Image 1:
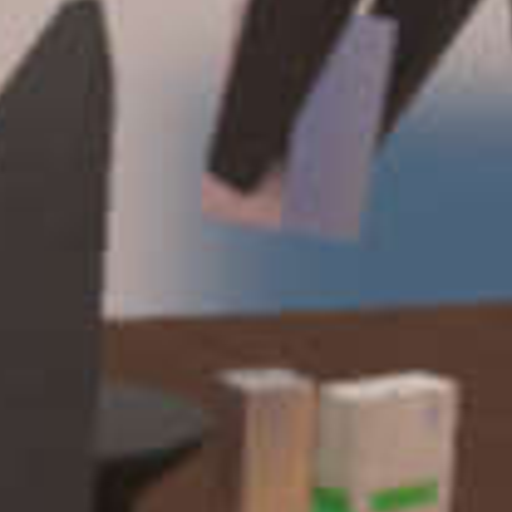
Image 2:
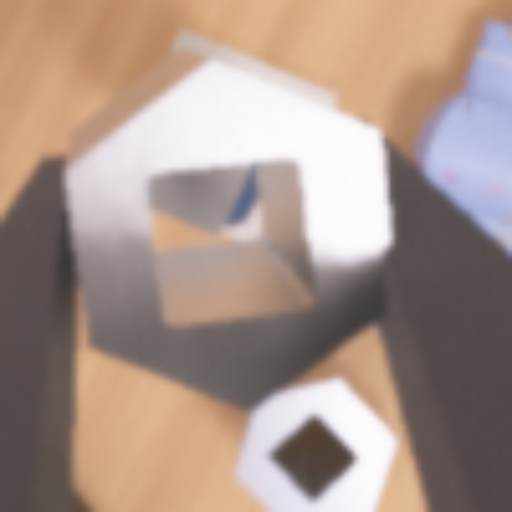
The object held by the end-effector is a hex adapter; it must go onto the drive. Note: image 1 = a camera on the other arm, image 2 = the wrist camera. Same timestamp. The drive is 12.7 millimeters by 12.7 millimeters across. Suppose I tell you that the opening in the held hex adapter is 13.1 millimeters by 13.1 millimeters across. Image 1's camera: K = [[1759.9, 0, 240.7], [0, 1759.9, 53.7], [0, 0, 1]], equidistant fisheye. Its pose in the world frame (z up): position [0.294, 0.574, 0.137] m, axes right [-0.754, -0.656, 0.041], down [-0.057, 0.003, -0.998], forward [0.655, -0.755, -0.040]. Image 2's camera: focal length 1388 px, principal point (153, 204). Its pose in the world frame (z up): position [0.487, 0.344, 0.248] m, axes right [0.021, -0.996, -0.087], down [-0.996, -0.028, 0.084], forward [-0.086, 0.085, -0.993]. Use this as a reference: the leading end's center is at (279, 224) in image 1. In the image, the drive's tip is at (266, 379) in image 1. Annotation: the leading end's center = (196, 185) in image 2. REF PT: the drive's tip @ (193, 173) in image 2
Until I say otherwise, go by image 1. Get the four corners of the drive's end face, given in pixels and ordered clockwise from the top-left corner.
(215, 373), (282, 369), (318, 385), (249, 390)
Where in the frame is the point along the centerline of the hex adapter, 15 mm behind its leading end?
(295, 134)
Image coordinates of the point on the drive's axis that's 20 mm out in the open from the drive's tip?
(271, 261)
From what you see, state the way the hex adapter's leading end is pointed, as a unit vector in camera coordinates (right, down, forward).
[-0.17, 0.98, -0.03]
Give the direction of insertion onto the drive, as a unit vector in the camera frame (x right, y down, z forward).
[-0.04, 1.00, 0.04]
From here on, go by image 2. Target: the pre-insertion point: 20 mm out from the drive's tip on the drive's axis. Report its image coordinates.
(183, 184)
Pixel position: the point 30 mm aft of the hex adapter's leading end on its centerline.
(225, 230)
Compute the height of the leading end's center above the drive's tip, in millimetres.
26.0 mm
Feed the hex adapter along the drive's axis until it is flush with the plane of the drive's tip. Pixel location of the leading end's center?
(208, 171)
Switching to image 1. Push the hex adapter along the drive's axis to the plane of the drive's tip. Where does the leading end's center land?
(272, 377)
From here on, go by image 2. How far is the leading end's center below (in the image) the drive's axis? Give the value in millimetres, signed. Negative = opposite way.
-0.2
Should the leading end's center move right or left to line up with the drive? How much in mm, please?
Left, 1.9 mm
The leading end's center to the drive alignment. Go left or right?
Left
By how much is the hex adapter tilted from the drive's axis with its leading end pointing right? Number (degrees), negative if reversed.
-8
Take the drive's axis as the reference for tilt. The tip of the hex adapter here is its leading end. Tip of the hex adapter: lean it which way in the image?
Right
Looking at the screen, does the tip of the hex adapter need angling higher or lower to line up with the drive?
Lower
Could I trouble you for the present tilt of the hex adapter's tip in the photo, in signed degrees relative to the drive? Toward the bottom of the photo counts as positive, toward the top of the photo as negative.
-3°
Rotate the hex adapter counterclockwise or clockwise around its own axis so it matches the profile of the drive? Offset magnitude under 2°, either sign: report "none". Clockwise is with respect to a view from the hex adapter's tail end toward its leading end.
Clockwise
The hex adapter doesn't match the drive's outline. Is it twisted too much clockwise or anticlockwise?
anticlockwise
